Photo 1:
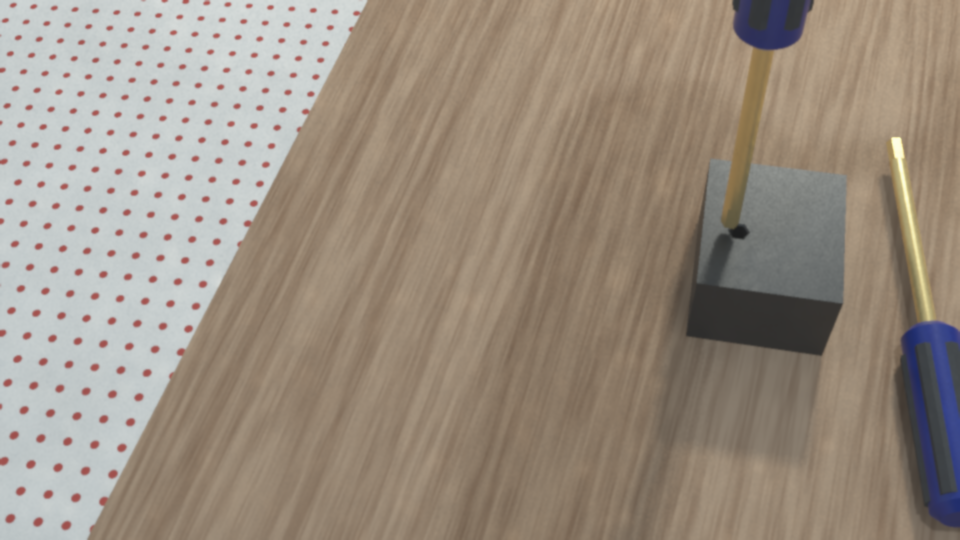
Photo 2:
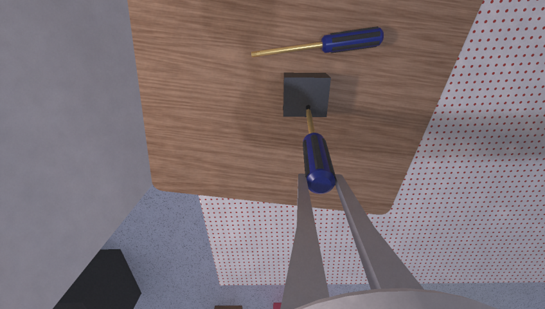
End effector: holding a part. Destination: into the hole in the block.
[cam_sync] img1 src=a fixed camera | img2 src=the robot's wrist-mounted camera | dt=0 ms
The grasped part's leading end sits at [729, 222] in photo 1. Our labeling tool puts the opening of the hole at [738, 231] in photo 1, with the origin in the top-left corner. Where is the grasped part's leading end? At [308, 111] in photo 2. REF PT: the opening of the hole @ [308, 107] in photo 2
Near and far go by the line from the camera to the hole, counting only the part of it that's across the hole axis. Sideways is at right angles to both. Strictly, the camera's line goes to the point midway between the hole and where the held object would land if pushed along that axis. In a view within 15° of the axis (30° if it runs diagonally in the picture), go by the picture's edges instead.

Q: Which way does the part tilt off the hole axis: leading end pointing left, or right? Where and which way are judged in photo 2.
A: Right

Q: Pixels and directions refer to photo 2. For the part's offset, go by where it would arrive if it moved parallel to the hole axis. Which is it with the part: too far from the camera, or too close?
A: Too far from the camera, 3.2 mm.
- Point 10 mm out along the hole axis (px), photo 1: [743, 213]
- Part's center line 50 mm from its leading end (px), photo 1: [750, 117]
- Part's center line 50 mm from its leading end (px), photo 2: [311, 127]
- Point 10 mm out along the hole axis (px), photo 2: [309, 110]
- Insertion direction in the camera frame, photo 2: [0.02, -0.46, 0.89]
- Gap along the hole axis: 3.6 mm
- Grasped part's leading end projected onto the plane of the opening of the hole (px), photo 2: [308, 110]
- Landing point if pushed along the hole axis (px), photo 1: [728, 229]
